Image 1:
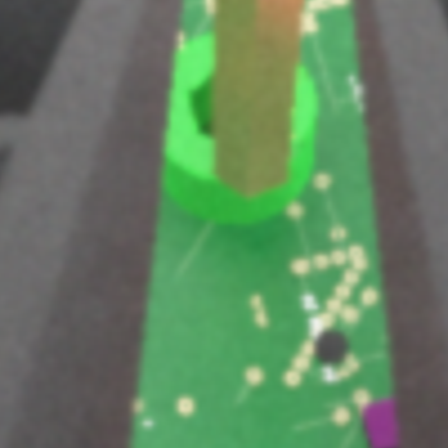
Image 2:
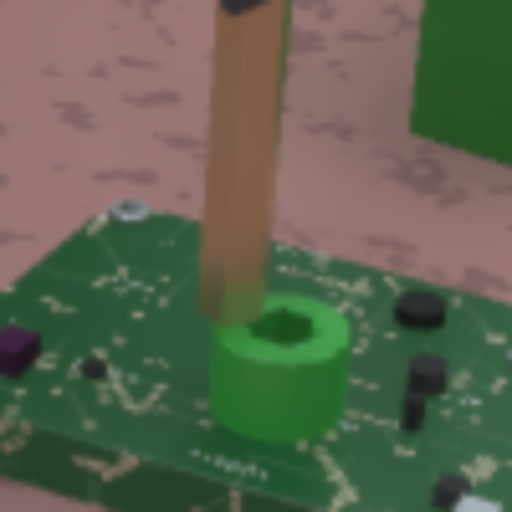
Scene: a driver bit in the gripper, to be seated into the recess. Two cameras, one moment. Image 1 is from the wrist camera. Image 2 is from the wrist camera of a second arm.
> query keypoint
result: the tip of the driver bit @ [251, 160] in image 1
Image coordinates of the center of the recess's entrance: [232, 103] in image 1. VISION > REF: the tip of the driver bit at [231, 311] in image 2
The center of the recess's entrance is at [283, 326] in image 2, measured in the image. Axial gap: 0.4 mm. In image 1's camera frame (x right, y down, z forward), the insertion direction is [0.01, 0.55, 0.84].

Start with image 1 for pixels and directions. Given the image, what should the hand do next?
Tilt the driver bit's top 2° to the left and 3° nearer to the camera, pivoting on its tip. Turn it 20° anticlockwise, as seen from its top. Move the driver bit 1.9 mm to the left and 7.1 mm further from the camera. Then push it straight in.
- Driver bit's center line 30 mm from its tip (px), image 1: [259, 15]
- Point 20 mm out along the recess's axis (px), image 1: [227, 16]
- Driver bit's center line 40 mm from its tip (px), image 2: [252, 33]
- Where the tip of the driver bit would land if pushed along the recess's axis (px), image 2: [231, 313]
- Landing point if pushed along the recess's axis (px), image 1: [252, 162]
